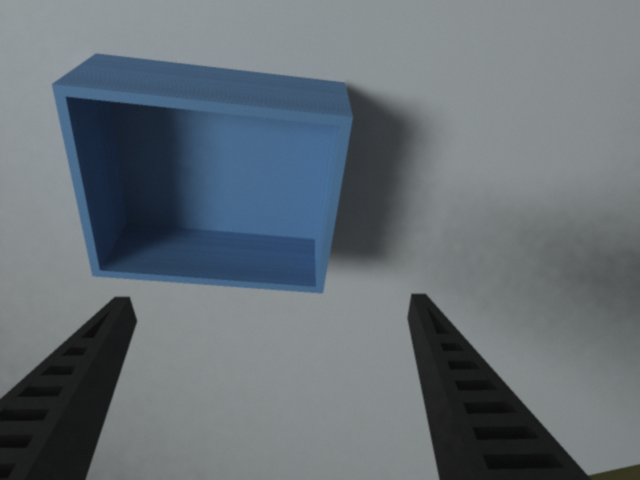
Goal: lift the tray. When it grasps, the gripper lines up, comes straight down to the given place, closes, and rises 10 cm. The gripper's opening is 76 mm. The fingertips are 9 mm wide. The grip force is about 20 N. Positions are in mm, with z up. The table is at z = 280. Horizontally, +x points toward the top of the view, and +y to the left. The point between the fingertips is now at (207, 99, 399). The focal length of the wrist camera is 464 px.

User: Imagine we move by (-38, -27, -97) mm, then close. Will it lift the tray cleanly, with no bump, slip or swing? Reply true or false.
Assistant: true
